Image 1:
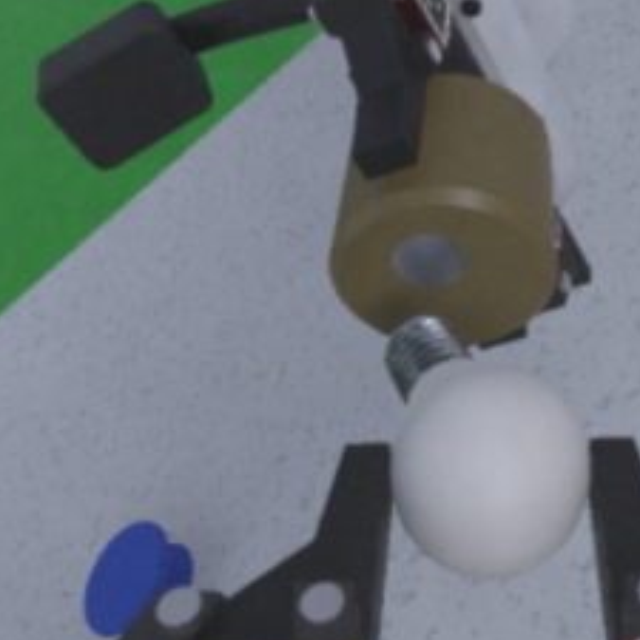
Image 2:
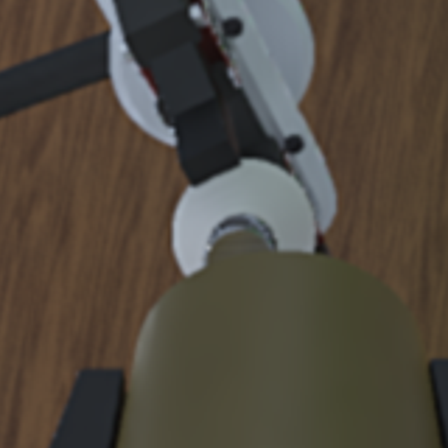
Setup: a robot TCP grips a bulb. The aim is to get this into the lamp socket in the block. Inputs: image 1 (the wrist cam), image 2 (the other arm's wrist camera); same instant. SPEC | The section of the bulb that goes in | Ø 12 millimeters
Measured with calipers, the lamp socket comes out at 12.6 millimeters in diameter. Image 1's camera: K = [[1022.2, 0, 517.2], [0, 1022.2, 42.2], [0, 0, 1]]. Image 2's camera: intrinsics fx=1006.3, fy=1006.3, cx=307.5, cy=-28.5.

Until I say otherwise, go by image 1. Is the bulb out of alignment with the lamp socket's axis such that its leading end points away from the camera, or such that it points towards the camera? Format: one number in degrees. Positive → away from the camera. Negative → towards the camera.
16
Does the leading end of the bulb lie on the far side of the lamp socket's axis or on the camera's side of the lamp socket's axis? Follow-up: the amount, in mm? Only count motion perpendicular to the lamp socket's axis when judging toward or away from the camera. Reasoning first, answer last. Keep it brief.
Image 1: leading end at (419, 347), lamp socket at (428, 261)
Image 2: leading end at (239, 264), lamp socket at (243, 354)
Let g be the gap along the axis, d the offset away from image 1's camera, and s the offset to the right in image 1
s ≈ -0.3 mm
In image 1 it looks 13.1 mm out along the axis: 0.73 g + 0.69 d = 13.1
In image 2 it looks -1.4 mm across the axis (right is positive): 0.83 d + 0.56 s = -1.4
Solving: g = 19.3 mm, d = -1.5 mm
=> camera's side, 1.5 mm
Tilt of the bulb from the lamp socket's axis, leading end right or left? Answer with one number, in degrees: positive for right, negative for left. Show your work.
Leading end at (419, 347)
30 mm back along its center line: (498, 481)
If it were straight, that would be at (403, 533)
The difference has a component of 90.3 px right
At about 7.7 px/mm, that's 90.3 / 7.7 = 11.7 mm
Its tail end leans asin(11.7 / 30) = 23° that way, so its leading end points left
=> -23
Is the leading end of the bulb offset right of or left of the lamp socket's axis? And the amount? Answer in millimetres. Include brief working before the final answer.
Leading end at (419, 347), lamp socket at (428, 261)
Gap along the axis ≈ 19.4 mm
Pushed straight in, it lands at (427, 254)
Its miss has a component of 1.8 px left
Scale that way ≈ 5.88 px/mm
Offset = 1.8 / 5.88 = 0.3 mm
=> left, 0.3 mm
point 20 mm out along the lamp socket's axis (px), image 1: (420, 356)
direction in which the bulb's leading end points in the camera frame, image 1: [-0.42, -0.33, 0.85]
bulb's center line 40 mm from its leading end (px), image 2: (246, 219)
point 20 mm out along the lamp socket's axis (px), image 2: (249, 259)
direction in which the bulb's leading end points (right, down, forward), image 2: [0.03, -0.07, -1.00]
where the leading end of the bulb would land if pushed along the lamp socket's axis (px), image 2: (232, 357)
